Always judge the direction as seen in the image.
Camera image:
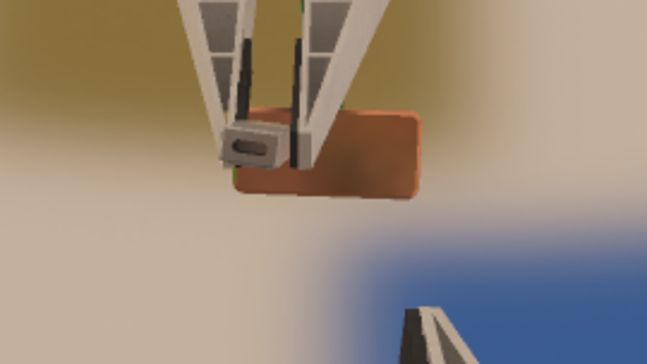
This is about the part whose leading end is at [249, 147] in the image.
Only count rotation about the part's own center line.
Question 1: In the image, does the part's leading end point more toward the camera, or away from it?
Toward

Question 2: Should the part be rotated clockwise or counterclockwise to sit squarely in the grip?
Counterclockwise

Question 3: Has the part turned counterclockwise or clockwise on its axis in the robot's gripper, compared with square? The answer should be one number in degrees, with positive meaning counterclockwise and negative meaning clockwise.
-7.5
